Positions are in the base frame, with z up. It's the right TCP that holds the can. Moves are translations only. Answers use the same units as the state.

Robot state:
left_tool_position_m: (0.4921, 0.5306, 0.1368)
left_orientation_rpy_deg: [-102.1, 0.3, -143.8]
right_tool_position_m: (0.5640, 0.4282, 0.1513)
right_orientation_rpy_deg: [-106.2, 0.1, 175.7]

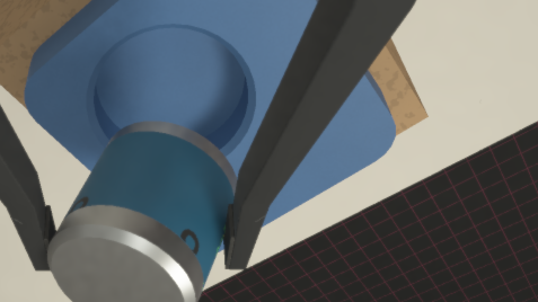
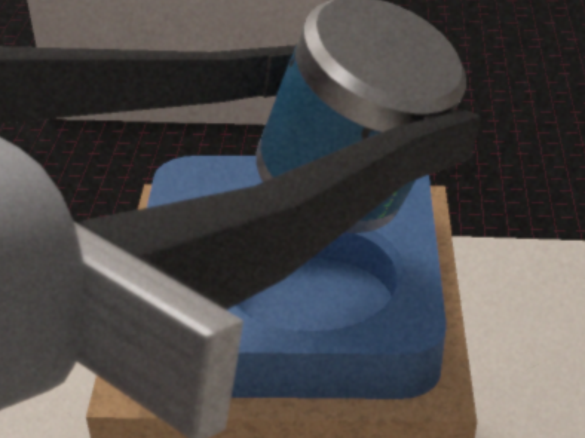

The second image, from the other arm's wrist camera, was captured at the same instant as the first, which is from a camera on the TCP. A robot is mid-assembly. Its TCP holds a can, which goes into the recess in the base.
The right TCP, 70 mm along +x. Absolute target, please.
(0.6340, 0.4282, 0.1513)

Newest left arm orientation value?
[-102.1, 0.3, -143.8]

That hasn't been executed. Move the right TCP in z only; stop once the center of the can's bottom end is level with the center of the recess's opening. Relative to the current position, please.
(0.0000, 0.0000, -0.0238)
